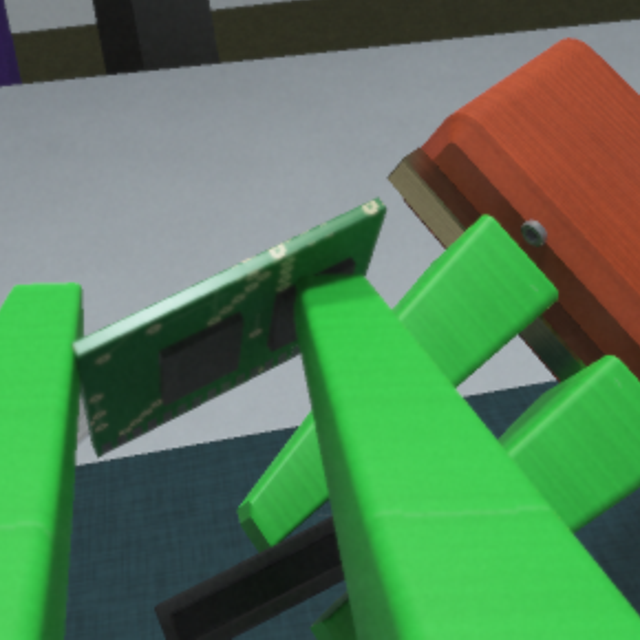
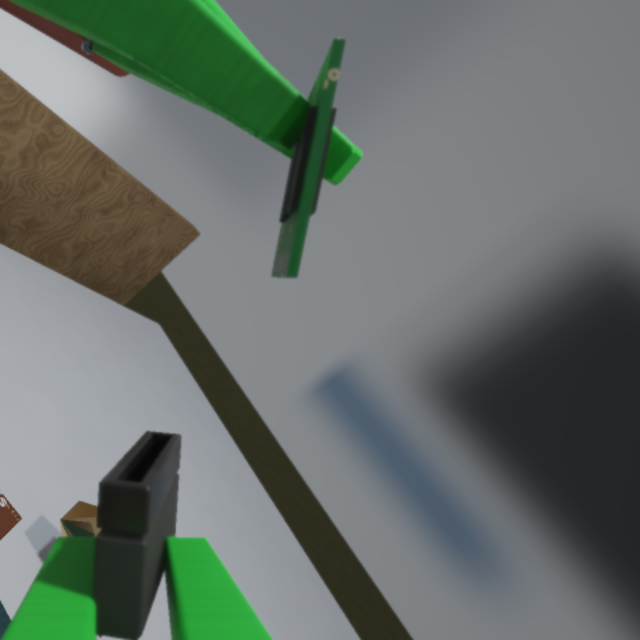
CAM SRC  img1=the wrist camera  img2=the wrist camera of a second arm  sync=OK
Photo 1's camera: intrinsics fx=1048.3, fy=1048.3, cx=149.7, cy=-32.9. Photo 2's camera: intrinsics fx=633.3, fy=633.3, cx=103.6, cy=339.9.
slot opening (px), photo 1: [299, 567]
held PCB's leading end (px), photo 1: [224, 386]
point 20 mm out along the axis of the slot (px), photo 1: [315, 558]
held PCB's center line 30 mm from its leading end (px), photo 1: [234, 286]
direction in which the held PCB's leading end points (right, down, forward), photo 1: [0.02, 0.65, 0.76]
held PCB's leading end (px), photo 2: [281, 277]
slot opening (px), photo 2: [147, 453]
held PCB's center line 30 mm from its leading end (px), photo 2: [317, 98]
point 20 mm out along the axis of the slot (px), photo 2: [154, 341]
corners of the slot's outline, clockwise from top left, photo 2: [153, 432], [171, 434], [139, 482], [114, 479]
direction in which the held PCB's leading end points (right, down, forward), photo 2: [-0.16, 0.98, 0.13]
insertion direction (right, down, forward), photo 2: [-0.05, 1.00, 0.06]
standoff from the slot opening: 32 mm
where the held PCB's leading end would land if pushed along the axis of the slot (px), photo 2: [268, 462]
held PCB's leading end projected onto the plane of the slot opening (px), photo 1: [215, 430]

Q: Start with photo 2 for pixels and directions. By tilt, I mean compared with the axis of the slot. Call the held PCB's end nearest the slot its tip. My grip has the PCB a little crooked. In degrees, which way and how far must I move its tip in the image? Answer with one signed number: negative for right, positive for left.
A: -7°

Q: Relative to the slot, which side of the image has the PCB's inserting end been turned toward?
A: Left

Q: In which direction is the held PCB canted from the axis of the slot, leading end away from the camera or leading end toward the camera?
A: away

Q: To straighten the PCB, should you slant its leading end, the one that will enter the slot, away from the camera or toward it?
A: toward

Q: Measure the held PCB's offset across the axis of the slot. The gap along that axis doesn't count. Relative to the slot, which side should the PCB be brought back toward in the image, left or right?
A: Left

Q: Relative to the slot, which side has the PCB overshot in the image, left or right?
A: Right

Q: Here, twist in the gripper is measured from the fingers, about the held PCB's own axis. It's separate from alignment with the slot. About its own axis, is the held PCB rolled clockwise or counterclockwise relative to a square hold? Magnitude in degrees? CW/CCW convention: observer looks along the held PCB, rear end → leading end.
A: counterclockwise, 24°

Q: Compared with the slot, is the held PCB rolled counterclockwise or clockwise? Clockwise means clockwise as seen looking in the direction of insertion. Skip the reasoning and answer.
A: counterclockwise
